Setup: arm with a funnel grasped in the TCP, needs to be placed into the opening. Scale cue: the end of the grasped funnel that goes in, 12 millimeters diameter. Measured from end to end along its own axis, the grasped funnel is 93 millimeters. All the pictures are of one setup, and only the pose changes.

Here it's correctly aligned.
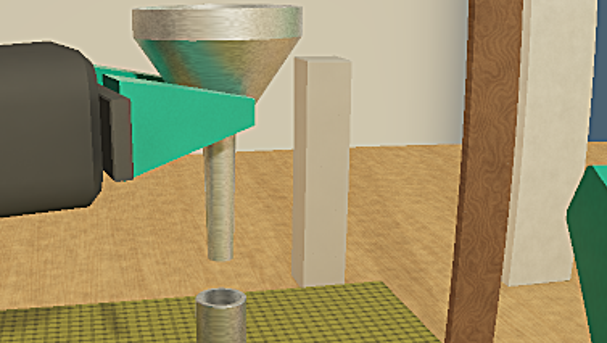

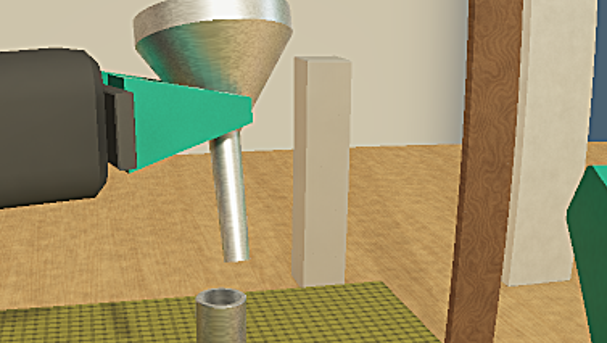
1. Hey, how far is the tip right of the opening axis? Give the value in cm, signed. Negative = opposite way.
+0.6
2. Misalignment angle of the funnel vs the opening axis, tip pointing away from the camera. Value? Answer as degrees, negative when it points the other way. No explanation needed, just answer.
-18
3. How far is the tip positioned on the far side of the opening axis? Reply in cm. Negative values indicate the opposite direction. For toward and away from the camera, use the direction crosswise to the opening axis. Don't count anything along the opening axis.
-0.6
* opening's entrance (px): (221, 297)
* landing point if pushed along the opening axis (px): (237, 303)

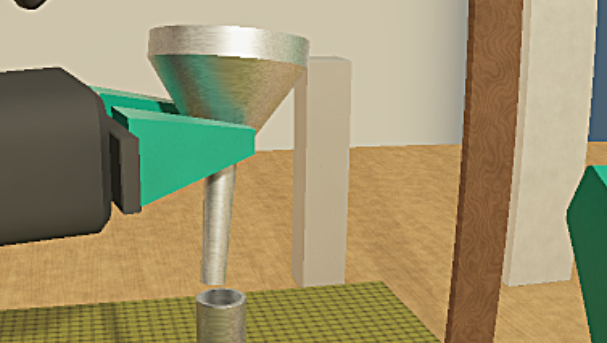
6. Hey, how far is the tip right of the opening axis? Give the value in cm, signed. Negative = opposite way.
-0.3
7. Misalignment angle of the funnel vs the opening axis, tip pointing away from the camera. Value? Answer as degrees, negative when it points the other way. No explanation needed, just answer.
-10
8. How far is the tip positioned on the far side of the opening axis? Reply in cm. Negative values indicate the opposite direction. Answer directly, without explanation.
-0.1
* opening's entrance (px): (221, 297)
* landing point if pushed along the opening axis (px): (212, 297)

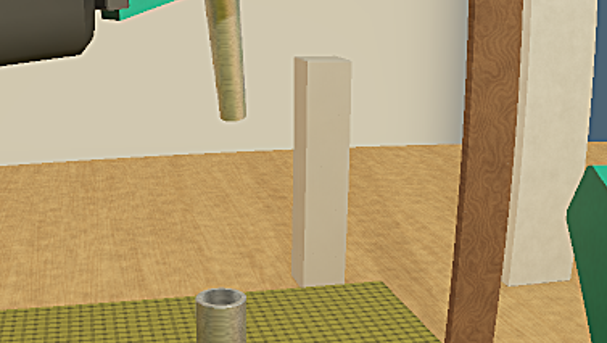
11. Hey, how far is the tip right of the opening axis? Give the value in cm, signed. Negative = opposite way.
+0.5
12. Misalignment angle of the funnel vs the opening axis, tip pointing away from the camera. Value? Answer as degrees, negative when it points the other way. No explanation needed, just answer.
+16
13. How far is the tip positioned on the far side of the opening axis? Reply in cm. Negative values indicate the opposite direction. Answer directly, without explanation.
+0.3
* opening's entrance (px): (221, 297)
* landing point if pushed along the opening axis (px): (234, 294)

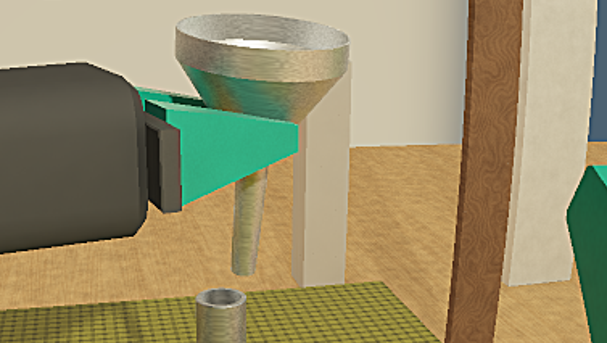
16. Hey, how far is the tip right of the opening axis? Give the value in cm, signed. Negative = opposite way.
+0.8
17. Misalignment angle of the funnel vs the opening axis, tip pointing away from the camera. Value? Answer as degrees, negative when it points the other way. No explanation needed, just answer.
+8
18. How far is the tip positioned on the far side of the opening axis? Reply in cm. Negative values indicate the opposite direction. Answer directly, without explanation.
+0.4
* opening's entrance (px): (221, 297)
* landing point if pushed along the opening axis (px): (243, 292)

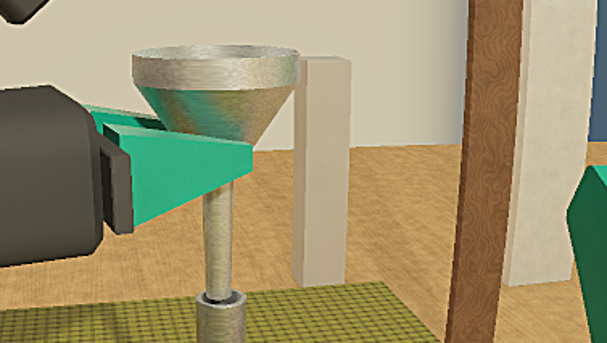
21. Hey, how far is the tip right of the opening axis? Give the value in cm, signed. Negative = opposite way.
-0.1
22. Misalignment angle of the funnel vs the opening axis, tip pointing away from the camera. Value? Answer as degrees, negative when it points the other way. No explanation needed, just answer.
0
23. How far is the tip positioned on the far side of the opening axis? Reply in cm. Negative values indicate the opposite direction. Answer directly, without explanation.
+0.1
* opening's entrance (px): (221, 297)
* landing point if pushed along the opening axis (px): (218, 295)

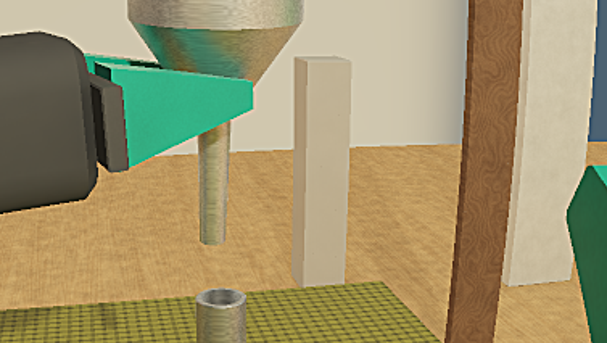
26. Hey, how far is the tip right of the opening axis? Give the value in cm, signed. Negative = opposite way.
-0.3
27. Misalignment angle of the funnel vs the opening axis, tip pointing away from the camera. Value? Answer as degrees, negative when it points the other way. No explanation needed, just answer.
+5
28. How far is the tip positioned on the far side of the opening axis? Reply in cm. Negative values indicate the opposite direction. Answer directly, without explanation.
-0.1
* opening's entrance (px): (221, 297)
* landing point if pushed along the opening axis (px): (213, 297)

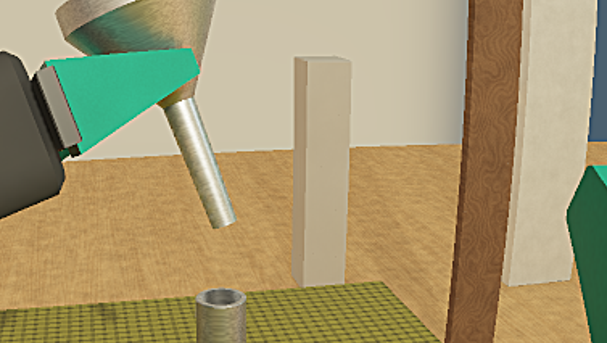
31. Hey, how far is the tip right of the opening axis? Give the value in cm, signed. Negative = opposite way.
+0.2
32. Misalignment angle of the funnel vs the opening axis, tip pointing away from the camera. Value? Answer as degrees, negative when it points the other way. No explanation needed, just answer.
-8
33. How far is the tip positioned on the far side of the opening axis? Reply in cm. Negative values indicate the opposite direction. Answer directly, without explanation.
-0.5
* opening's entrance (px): (221, 297)
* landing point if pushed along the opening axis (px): (225, 301)
